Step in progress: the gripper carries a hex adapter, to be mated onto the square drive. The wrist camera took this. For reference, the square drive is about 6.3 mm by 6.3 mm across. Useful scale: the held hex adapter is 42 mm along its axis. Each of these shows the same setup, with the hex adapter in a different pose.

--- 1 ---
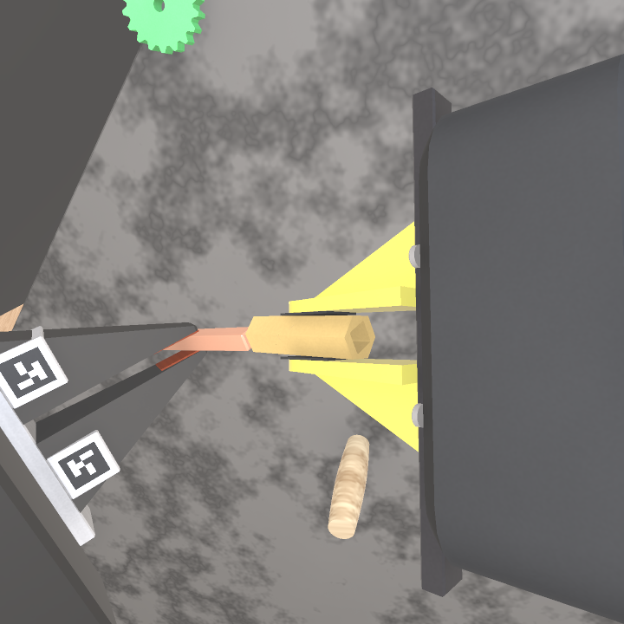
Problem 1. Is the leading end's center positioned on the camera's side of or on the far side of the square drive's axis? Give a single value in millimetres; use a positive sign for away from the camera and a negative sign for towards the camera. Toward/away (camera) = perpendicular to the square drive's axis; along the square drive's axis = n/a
-0.8
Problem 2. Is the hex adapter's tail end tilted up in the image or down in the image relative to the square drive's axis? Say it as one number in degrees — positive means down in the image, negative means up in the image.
2
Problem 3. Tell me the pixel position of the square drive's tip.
(251, 338)
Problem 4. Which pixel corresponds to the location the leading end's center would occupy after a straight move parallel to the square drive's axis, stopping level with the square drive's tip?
(249, 334)
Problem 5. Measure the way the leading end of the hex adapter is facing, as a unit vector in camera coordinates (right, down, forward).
[-0.72, 0.01, 0.69]

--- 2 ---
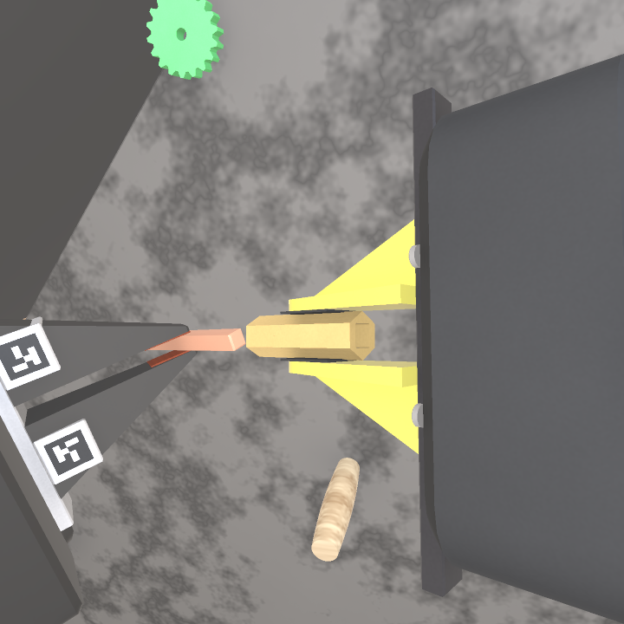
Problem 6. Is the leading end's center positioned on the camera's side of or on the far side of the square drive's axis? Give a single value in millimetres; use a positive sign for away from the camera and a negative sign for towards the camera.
-3.3
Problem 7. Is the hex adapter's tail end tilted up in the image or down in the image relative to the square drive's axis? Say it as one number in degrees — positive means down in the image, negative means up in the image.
0
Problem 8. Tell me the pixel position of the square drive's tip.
(238, 339)
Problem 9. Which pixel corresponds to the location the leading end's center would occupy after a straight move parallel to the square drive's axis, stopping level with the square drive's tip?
(230, 336)
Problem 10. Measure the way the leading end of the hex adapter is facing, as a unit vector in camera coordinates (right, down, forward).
[-0.75, 0.04, 0.66]

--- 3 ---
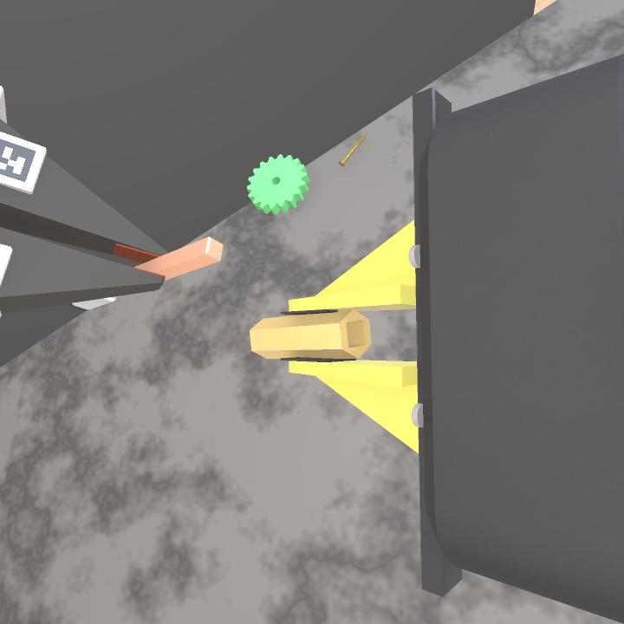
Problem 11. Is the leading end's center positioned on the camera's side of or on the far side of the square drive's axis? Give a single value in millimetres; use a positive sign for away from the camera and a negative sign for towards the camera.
6.2
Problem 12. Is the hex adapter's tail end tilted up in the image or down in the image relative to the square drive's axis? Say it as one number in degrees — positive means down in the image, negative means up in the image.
2
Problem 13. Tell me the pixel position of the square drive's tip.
(215, 248)
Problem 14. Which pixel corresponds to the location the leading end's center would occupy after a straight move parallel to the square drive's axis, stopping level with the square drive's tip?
(255, 340)
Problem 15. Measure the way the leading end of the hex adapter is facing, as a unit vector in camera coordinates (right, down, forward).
[-0.66, 0.07, 0.75]

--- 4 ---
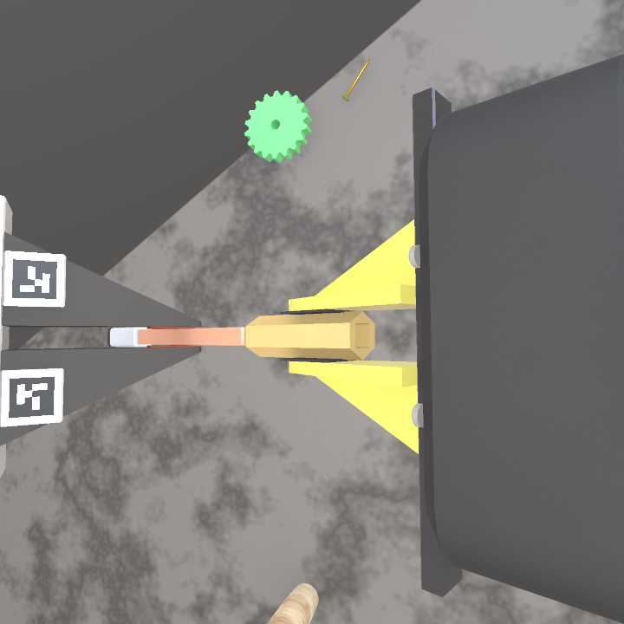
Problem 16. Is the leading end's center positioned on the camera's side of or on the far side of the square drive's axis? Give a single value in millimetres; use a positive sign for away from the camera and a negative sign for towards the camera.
0.0
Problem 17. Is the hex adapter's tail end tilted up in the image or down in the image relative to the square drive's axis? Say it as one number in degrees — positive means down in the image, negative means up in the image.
0
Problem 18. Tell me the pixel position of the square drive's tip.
(249, 336)
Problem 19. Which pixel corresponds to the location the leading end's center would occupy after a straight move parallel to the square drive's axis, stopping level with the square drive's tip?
(249, 336)
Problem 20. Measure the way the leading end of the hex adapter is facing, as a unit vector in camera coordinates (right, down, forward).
[-0.75, 0.04, 0.66]

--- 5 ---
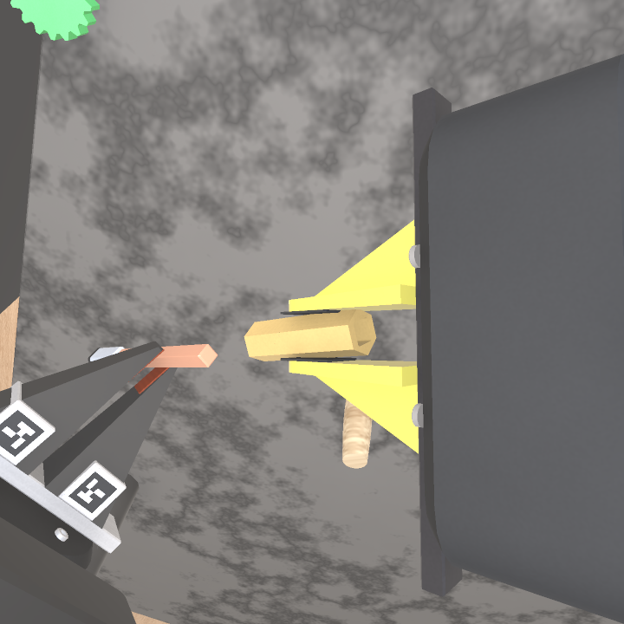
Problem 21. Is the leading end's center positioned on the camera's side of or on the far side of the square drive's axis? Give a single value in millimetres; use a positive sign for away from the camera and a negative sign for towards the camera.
1.8
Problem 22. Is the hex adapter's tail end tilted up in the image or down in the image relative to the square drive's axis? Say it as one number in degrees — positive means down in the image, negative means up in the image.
-2
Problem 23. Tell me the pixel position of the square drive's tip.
(209, 355)
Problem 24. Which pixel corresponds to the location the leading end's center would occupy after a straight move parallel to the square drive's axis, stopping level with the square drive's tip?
(212, 344)
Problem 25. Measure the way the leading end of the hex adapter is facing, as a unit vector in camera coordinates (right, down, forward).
[-0.75, 0.11, 0.65]

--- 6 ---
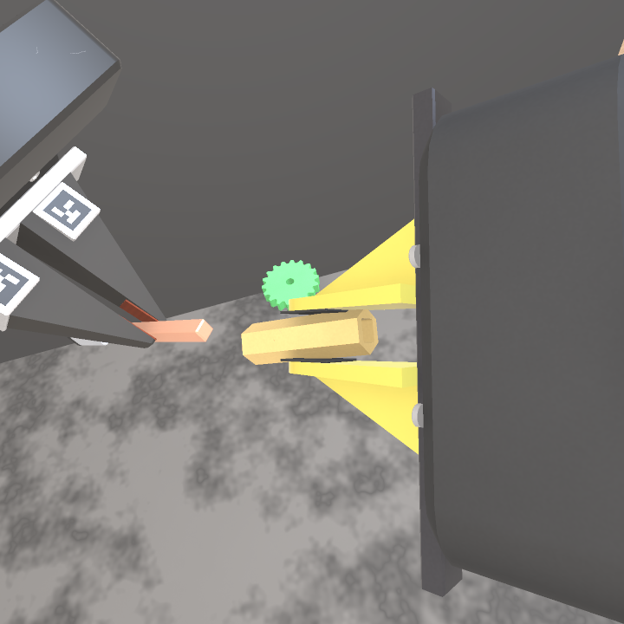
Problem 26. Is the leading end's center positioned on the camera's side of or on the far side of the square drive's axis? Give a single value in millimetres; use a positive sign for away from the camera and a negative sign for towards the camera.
-4.6
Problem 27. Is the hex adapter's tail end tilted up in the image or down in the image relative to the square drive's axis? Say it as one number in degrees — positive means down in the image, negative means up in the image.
-5
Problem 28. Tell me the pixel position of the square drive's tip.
(205, 330)
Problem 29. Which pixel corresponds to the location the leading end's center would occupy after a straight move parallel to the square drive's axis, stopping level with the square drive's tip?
(195, 344)
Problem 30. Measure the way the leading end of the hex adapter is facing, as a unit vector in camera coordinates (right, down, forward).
[-0.83, 0.13, 0.54]

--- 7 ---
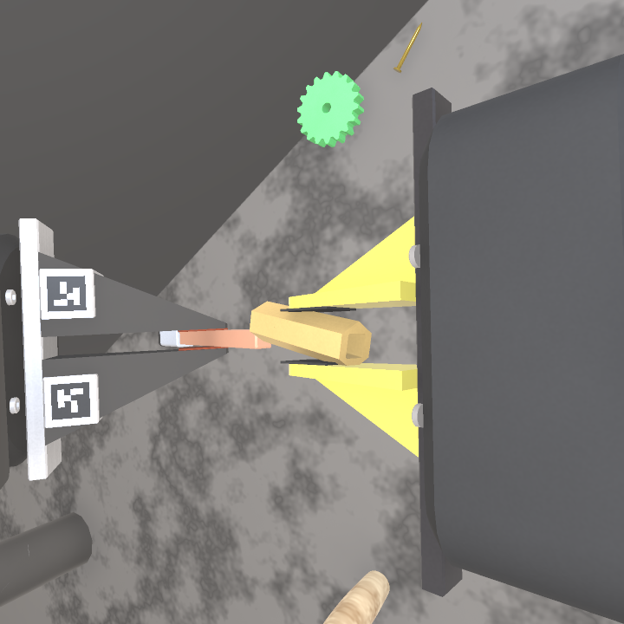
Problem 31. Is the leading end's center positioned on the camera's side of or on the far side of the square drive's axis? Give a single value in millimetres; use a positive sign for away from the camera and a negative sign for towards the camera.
-0.5
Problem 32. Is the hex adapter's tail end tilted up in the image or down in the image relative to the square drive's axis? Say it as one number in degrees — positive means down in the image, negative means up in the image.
10
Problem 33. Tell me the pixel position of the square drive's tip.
(263, 339)
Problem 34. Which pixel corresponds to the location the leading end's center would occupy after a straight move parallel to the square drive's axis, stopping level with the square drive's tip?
(262, 321)
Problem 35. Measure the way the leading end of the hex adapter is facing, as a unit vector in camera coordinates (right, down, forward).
[-0.66, -0.14, 0.74]
